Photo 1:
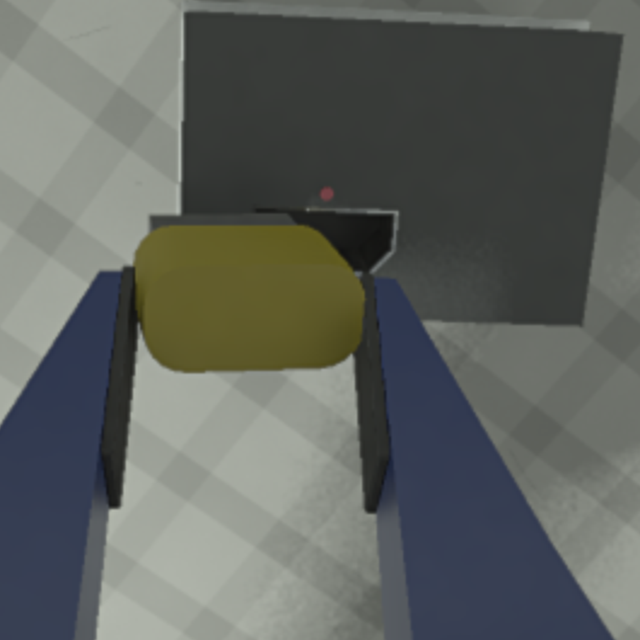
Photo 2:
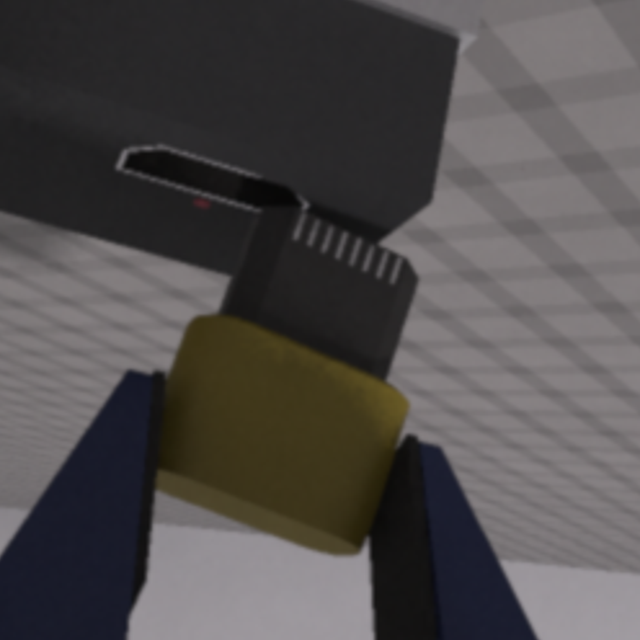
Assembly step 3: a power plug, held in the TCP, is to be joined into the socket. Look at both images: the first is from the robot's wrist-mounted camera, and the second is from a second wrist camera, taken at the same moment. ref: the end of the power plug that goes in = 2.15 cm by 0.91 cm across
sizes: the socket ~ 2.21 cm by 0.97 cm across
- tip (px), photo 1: (218, 242)
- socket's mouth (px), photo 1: (323, 241)
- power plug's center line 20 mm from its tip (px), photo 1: (237, 280)
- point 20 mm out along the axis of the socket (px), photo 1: (334, 273)
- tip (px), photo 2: (341, 244)
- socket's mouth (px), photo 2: (216, 181)
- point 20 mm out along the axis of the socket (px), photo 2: (183, 339)
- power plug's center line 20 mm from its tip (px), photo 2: (290, 390)
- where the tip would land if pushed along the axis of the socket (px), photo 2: (345, 220)
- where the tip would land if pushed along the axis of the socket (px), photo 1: (218, 237)
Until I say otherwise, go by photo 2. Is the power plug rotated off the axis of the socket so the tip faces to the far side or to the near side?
far side
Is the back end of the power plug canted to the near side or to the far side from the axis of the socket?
near side
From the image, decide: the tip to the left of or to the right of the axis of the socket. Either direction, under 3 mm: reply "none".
right
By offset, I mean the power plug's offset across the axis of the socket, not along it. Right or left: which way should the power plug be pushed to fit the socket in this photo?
It should be pushed to the left.
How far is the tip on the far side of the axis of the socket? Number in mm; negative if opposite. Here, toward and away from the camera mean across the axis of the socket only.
4
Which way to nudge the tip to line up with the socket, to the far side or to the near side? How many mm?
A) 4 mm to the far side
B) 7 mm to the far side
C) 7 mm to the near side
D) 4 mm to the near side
D
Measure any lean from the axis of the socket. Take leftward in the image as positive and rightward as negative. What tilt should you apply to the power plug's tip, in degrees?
8.1°
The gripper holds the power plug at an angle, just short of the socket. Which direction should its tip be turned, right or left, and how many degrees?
Left, 8.1 degrees
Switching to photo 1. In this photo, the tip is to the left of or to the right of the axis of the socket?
left
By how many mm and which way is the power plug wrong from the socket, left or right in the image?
17 mm left
